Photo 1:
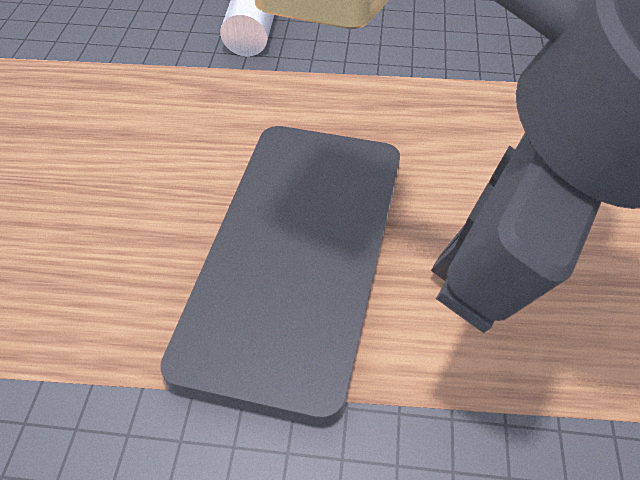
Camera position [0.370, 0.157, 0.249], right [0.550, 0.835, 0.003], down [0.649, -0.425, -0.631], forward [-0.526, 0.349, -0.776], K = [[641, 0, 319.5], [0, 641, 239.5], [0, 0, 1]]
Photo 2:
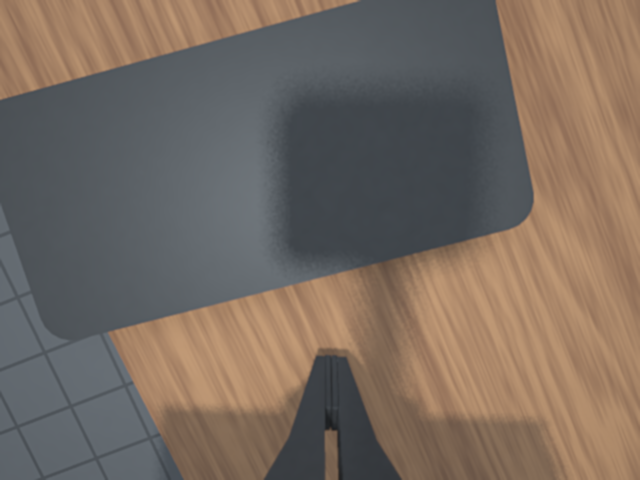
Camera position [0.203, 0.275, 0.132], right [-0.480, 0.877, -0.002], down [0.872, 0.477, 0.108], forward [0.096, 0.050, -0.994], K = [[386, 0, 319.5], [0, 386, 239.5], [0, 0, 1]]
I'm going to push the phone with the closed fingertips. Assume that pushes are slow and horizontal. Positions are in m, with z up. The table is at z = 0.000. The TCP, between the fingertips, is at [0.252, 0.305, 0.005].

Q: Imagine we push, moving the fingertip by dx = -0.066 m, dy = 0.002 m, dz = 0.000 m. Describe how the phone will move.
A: It slides, and turns counterclockwise by about 15° (seen from above).
